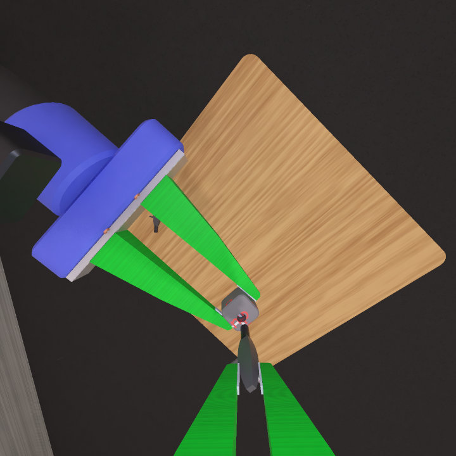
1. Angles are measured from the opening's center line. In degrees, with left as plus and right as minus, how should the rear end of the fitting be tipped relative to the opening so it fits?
-4°
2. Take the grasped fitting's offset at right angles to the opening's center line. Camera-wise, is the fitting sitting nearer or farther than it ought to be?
farther
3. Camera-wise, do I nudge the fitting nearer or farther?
nearer
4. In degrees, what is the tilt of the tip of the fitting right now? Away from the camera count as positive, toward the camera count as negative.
-9°
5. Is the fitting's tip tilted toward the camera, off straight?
Yes.
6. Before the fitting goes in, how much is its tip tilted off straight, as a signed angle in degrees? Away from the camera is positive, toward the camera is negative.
-9°
